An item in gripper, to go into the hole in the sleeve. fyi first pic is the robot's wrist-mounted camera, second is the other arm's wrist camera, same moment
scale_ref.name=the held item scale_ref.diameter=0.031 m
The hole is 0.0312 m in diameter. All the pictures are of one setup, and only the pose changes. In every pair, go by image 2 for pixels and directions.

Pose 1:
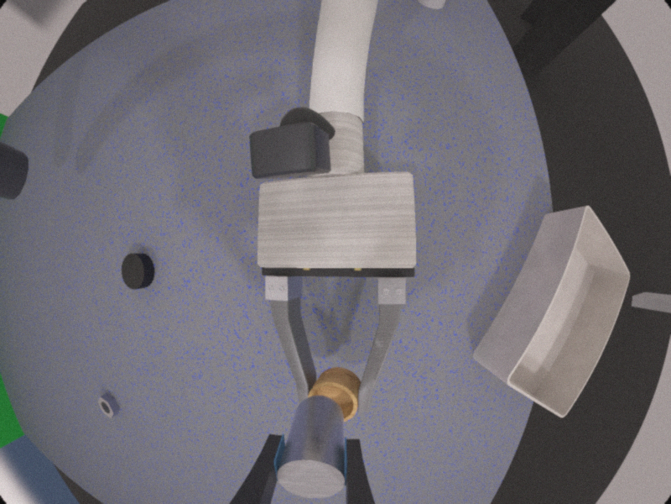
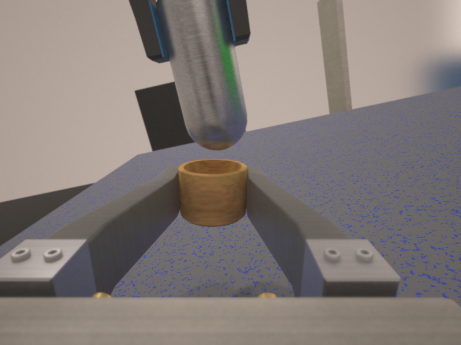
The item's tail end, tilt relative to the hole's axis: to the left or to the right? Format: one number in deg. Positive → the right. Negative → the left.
-12
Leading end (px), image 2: (222, 148)
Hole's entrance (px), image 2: (212, 166)
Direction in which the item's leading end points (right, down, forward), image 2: [0.20, 0.94, 0.27]

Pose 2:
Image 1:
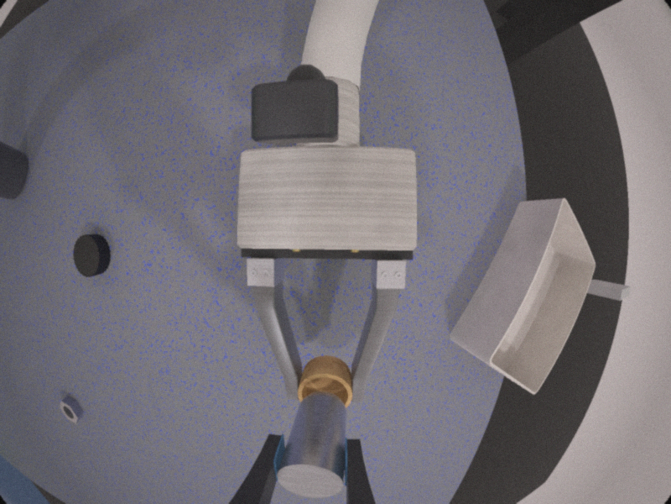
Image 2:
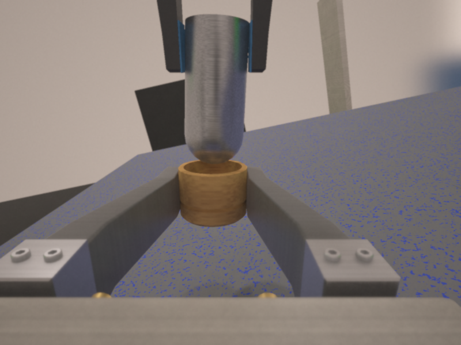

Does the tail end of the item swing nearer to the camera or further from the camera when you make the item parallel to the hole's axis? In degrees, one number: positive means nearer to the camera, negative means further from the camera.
0

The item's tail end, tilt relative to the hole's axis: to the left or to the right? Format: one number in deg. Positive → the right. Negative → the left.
3
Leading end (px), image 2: (213, 162)
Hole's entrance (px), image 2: (212, 166)
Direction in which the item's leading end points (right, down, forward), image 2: [-0.04, 0.96, 0.27]
